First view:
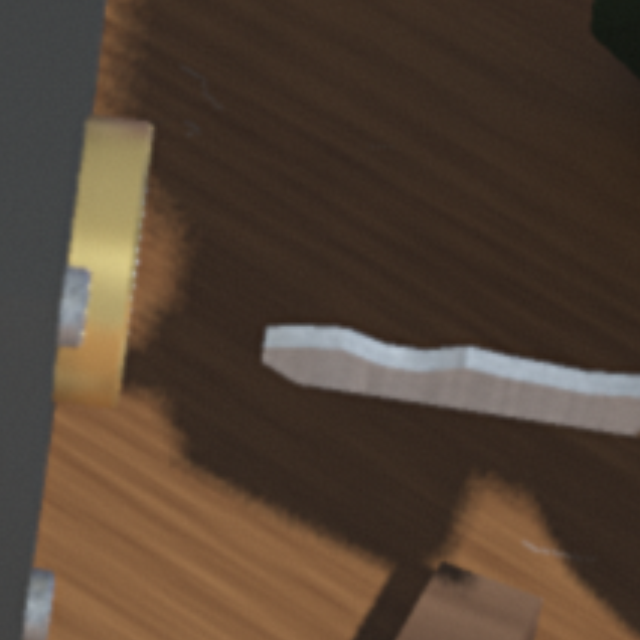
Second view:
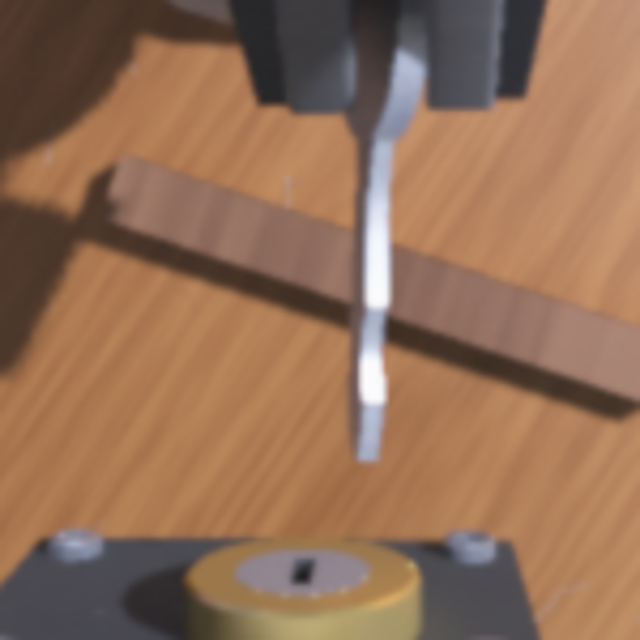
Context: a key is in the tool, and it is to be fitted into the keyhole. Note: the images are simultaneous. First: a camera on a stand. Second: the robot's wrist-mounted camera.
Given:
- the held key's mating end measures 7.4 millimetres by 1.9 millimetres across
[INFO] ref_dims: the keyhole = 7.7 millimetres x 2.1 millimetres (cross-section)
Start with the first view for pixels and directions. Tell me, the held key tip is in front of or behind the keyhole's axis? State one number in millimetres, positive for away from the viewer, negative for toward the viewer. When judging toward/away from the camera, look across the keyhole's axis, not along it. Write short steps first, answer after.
The first view: leading end at [264, 344], keyhole at [135, 266]
The second view: leading end at [364, 458], keyhole at [302, 571]
Let g be the gap along the axis, d the offset away from the first view's camera, and s the offset downward in the first view
s ≈ 4.9 mm
In the first view it looks 10.9 mm out along the axis: 1.0 g = 10.9
In the second view it looks 6.2 mm across the axis (right is positive): -0.68 d + 0.74 s = 6.2
Solving: g = 10.9 mm, d = -3.8 mm
=> -3.8
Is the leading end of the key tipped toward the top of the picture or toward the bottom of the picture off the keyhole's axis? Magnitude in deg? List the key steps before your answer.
Leading end at [264, 344]
20 mm back along its center line: [516, 383]
If it were straight, that would be at [516, 376]
The difference has a component of 7.0 px toward the bottom of the picture
At about 12.68 px/mm, that's 7.0 / 12.68 = 0.6 mm
Its back end leans asin(0.6 / 20) = 2° that way, so its leading end points toward the top of the picture
=> 2° up
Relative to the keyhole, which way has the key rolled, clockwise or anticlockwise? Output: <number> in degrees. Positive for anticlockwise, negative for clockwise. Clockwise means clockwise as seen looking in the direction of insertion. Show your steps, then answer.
Across its leading end, its midline runs from [263, 354] to [266, 334]
Matched to the keyhole, that would run from [263, 352] to [266, 336]
So it's rolled about 16° anticlockwise
=> +16
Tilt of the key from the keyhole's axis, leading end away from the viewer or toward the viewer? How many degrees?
2° away
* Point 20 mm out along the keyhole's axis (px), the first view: [385, 297]
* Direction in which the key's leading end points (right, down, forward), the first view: [-0.98, -0.15, 0.09]
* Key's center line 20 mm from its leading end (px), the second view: [371, 258]
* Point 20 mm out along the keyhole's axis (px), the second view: [301, 368]
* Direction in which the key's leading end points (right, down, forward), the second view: [-0.04, 1.00, -0.04]
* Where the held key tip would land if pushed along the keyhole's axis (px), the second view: [365, 568]
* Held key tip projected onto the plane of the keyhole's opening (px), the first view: [127, 326]
